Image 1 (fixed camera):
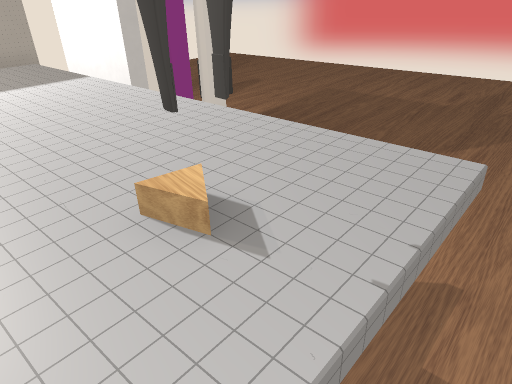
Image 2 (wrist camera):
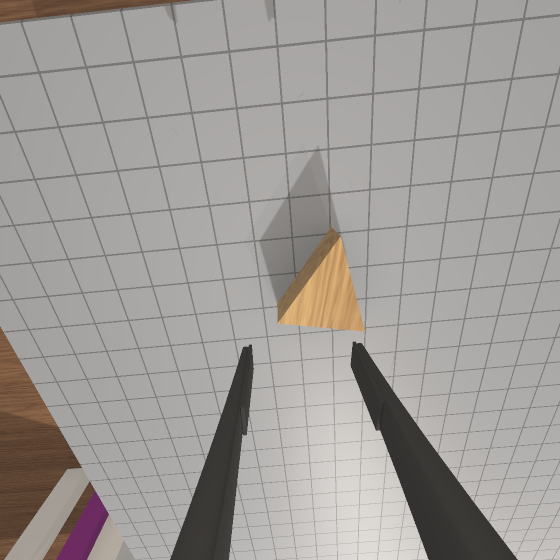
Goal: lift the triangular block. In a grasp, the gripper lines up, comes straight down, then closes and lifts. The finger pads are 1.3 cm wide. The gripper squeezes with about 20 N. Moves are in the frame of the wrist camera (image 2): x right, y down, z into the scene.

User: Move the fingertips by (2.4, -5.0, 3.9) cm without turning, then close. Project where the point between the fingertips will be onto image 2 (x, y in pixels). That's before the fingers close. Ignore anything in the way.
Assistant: (337, 251)

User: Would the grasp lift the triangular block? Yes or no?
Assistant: No
